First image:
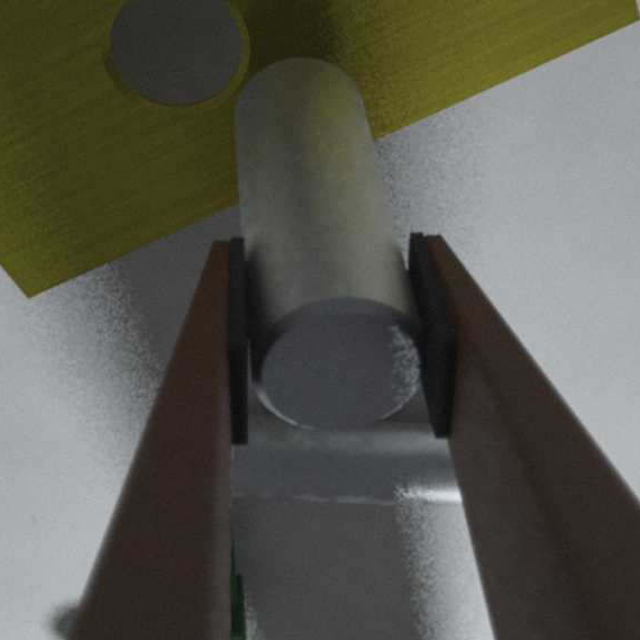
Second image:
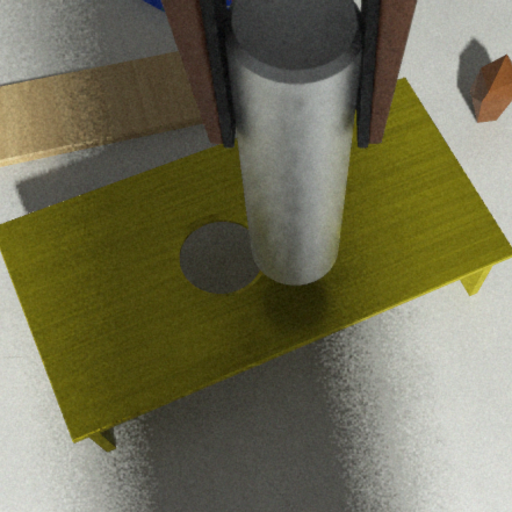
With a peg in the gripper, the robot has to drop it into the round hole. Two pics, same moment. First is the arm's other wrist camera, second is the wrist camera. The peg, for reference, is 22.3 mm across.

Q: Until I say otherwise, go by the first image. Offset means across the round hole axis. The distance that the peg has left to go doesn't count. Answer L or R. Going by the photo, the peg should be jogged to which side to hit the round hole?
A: L
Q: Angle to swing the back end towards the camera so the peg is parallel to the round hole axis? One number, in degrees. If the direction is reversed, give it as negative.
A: 0
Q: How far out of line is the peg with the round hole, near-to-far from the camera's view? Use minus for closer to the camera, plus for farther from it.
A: +7 mm
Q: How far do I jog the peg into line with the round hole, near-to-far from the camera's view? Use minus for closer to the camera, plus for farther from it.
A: -7 mm
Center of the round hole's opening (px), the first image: [175, 49]
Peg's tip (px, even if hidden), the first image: [298, 114]
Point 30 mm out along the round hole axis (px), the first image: [173, 133]
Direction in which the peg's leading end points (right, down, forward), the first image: [-0.07, -0.64, 0.76]
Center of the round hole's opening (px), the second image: [220, 254]
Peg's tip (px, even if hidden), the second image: [294, 248]
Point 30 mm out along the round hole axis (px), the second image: [205, 185]
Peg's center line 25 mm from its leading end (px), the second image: [294, 186]
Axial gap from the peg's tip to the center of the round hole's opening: 14 mm
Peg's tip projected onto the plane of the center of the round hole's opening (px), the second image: [295, 275]
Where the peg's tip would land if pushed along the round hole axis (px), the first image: [293, 78]
